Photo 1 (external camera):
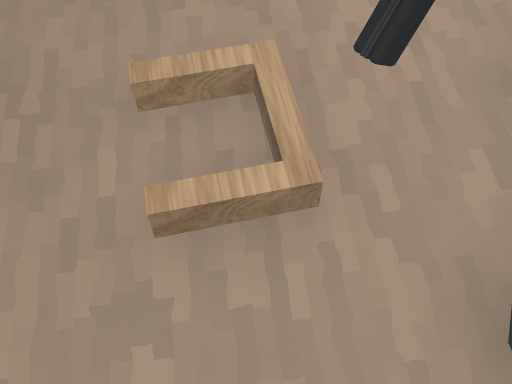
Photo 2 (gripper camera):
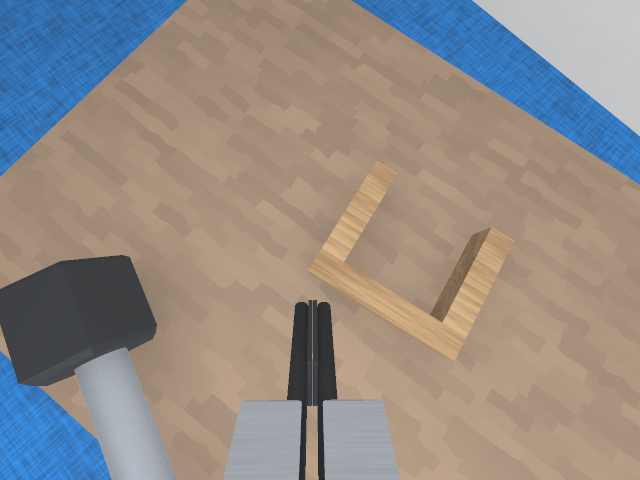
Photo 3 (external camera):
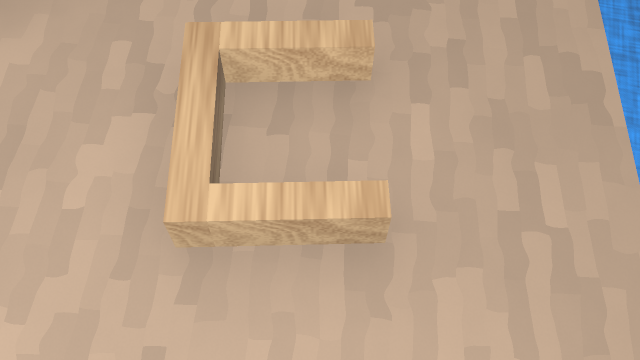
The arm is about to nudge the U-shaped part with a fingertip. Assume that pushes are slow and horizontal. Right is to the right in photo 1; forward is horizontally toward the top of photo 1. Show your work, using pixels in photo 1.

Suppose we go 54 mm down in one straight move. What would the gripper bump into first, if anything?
Path of the gripper's tip: [372, 58] to [354, 139]
Height above the table: 85 mm to 31 mm
Nothing is in the way.
Answer: Nothing
